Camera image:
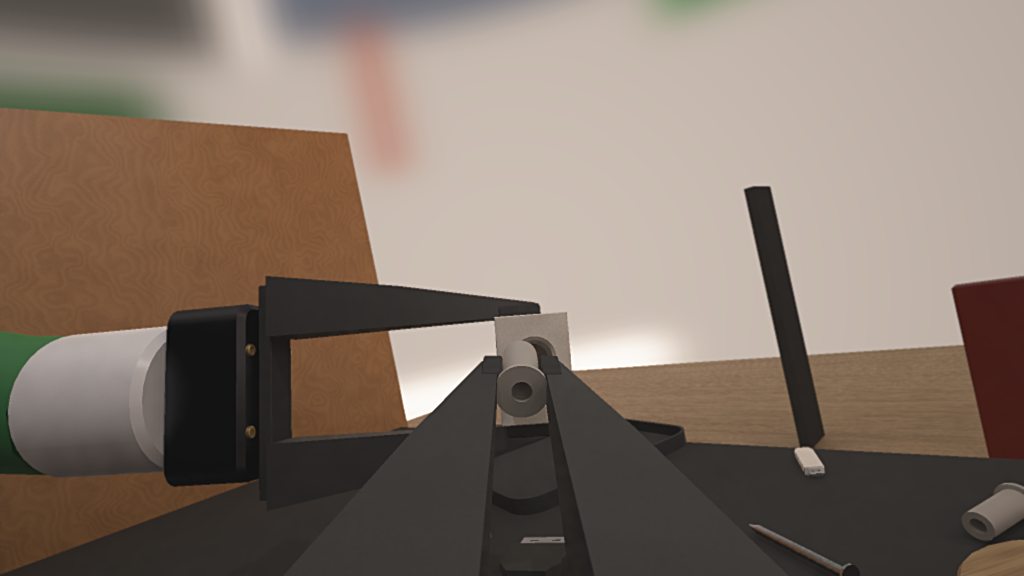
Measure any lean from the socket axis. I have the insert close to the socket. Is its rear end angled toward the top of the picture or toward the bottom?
Bottom
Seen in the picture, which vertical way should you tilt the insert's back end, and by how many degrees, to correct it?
Up, 21°
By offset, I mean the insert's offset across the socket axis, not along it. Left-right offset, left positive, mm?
6 mm
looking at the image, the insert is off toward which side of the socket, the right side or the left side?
the left side
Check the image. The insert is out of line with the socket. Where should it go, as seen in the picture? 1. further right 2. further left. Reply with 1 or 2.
1
